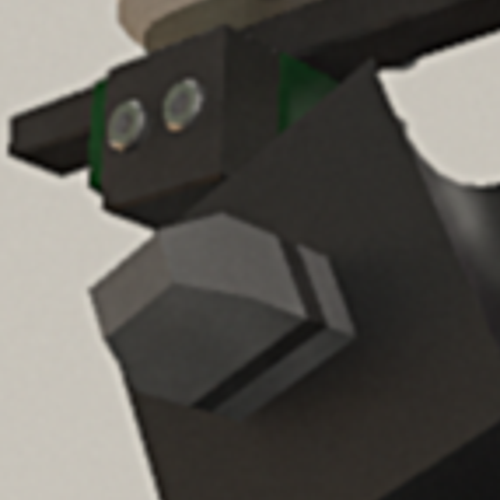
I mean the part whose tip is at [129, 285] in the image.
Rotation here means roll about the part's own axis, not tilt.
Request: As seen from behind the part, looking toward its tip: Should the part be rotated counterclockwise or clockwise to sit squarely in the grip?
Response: Counterclockwise
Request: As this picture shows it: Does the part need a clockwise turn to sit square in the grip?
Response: Yes
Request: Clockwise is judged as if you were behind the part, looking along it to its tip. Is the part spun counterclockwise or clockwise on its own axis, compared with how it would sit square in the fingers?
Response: Clockwise
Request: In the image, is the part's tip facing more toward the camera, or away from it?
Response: Toward
